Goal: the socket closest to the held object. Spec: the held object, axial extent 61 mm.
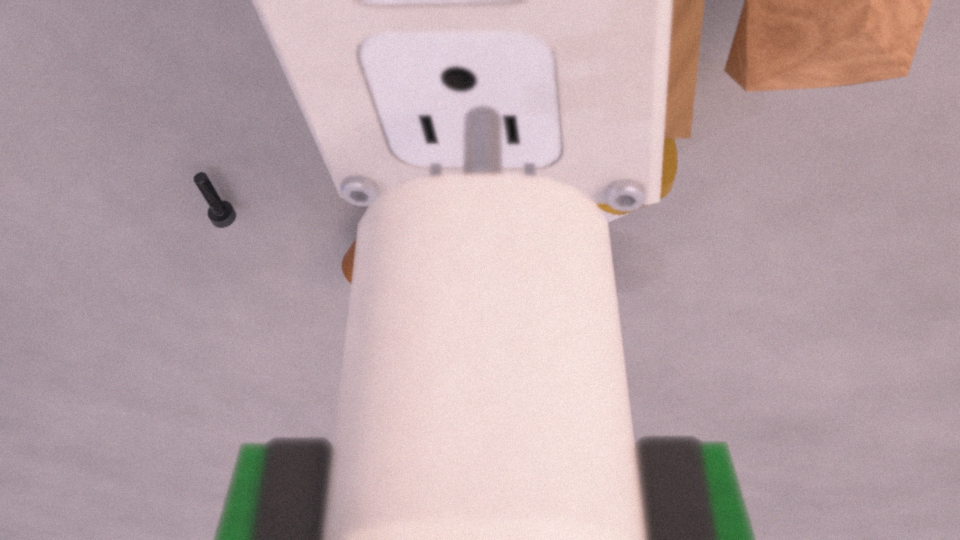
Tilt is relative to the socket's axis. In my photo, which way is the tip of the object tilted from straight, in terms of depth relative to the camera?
Away from the camera
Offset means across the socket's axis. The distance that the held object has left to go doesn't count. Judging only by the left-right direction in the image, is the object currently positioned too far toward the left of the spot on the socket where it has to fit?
No
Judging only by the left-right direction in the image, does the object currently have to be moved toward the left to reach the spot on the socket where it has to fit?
Yes
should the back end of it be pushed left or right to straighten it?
left
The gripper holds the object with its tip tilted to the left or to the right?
The tip is tilted to the left.
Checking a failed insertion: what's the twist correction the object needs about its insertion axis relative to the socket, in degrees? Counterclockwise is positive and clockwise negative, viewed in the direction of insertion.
6.8°
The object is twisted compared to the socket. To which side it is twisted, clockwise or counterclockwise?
Clockwise
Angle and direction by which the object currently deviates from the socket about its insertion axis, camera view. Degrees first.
6.8° clockwise
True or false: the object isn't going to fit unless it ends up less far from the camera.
False
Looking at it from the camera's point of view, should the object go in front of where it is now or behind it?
behind
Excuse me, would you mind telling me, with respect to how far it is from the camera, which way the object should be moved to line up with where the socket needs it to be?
Farther from the camera
